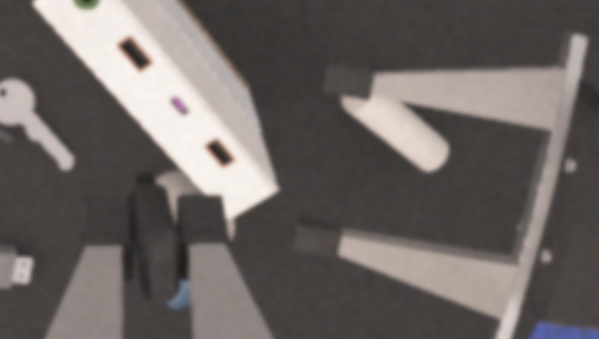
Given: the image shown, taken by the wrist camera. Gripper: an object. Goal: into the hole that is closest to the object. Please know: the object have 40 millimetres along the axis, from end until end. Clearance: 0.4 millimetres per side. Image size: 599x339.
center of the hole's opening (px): (135, 54)
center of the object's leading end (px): (146, 192)
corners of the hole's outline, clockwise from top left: (117, 45), (130, 36), (152, 62), (140, 71)
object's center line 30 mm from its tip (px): (158, 256)
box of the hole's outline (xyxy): [117, 36, 152, 71]
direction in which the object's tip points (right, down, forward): [-0.16, -0.36, 0.92]
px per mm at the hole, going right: 2.9
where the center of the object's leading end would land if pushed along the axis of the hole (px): (136, 51)
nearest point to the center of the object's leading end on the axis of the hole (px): (144, 195)
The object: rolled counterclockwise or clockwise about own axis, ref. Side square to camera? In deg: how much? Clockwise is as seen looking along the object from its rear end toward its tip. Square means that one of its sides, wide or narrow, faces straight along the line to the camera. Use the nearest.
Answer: clockwise, 7.2°
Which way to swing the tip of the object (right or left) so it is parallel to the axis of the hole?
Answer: right
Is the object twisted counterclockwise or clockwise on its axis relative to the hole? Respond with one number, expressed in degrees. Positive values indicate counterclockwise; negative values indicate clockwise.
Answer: -35.7
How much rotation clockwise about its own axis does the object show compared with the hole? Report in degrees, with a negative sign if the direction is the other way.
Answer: 35.7
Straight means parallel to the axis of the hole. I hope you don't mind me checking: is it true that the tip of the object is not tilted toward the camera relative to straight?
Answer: Yes
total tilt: 11.2°
